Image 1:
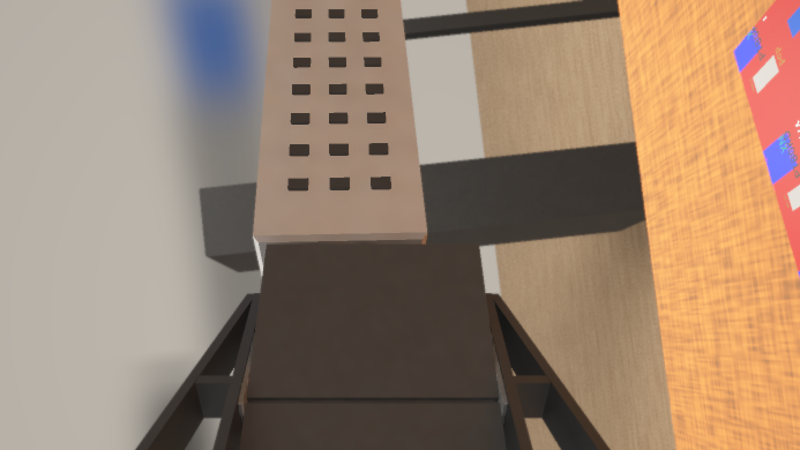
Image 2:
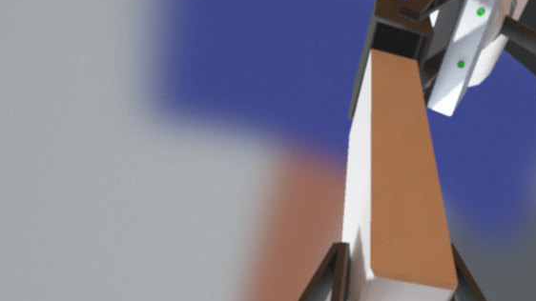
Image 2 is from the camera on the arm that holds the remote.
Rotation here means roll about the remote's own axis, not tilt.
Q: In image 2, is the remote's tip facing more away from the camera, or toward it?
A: away

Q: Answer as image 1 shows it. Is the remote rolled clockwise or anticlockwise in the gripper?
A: anticlockwise

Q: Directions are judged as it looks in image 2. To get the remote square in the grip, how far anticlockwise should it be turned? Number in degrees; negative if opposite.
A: 15

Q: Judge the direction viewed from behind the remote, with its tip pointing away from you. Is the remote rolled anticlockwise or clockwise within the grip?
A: clockwise

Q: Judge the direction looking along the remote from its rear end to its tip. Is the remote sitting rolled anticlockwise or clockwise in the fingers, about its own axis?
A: clockwise
